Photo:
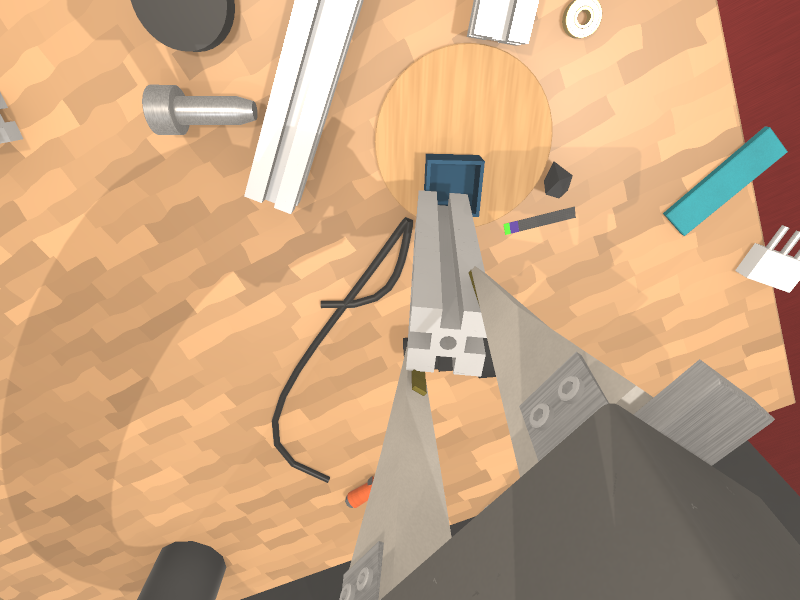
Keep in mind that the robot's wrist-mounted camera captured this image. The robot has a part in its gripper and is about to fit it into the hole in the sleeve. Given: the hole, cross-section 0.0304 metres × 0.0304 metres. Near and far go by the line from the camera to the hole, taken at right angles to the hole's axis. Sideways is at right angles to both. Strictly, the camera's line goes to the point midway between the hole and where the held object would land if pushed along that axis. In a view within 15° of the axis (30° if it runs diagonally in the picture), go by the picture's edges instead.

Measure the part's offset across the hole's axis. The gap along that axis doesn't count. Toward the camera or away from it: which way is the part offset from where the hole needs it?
Away

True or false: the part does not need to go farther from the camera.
True

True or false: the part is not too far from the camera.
False

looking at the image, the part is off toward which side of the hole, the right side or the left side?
the left side

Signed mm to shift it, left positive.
-13.2 mm

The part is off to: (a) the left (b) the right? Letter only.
a

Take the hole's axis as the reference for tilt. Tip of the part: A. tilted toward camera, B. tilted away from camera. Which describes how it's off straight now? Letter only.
A

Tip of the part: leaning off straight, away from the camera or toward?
Toward

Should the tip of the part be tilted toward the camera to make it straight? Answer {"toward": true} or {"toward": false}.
{"toward": false}

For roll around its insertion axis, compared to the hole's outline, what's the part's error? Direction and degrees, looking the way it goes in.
Clockwise 2.7°

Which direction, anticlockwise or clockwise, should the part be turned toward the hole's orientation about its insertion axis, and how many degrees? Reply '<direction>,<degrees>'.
anticlockwise,2.7

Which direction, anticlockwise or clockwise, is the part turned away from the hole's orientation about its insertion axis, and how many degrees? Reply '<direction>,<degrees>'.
clockwise,2.7

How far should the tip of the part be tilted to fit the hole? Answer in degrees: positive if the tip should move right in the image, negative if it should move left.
-4.4°

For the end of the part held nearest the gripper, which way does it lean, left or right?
left

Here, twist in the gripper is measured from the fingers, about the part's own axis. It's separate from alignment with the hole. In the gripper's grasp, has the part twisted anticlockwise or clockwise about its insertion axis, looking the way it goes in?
Anticlockwise
